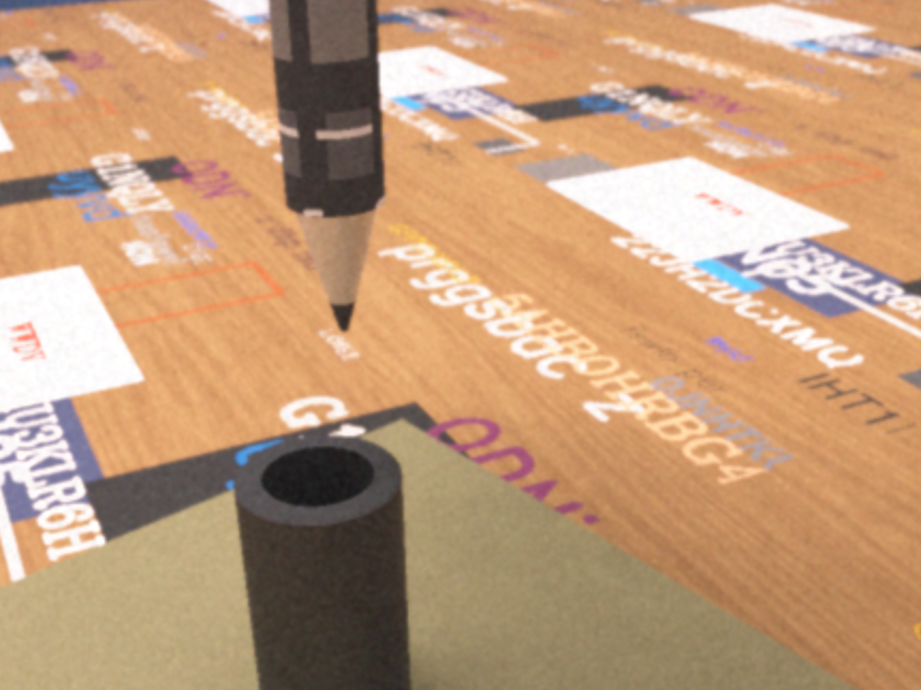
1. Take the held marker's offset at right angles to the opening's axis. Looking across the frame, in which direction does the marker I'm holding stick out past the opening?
To the right.
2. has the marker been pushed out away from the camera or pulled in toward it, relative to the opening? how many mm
pushed out away from the camera, 4 mm
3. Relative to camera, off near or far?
Far
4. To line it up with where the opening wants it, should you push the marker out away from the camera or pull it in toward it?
Pull in
